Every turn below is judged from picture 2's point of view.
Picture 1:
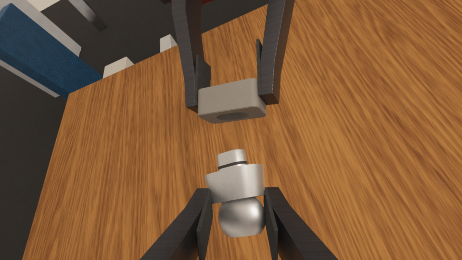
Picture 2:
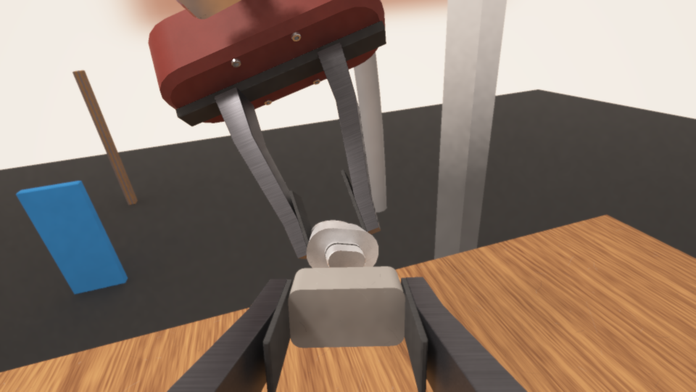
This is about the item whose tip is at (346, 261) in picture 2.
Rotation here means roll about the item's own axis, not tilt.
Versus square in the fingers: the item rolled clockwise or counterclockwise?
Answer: clockwise
